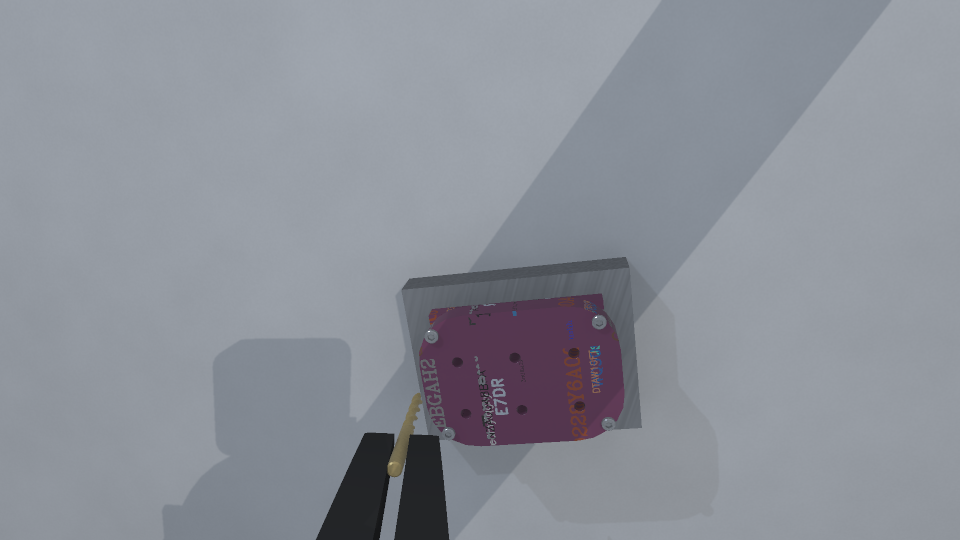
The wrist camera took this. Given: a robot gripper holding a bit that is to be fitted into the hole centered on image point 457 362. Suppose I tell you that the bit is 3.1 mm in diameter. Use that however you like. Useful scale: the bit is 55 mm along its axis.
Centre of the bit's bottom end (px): (418, 397)
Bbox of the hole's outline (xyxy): [452, 357, 462, 367]
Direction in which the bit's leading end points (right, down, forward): [-0.01, -0.05, 1.00]
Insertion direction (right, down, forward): [0.12, -0.30, 0.95]
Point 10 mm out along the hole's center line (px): (452, 377)
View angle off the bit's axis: 15 degrees
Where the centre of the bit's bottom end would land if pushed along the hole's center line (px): (430, 370)

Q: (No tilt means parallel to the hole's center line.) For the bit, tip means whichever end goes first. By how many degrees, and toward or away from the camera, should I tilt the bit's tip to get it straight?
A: 16 degrees, toward the camera.

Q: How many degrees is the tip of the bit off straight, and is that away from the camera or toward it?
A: 16°, away from the camera

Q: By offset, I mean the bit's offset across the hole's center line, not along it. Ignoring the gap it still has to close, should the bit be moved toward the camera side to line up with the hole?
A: Yes

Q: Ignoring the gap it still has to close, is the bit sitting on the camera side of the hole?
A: No

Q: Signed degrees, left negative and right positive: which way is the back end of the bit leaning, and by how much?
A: +2°

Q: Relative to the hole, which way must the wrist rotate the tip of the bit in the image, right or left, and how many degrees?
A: Right, 2 degrees

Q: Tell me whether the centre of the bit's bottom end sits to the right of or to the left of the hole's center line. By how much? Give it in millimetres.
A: 7.0 mm left

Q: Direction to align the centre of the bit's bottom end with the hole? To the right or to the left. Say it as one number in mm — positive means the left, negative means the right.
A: -7.0
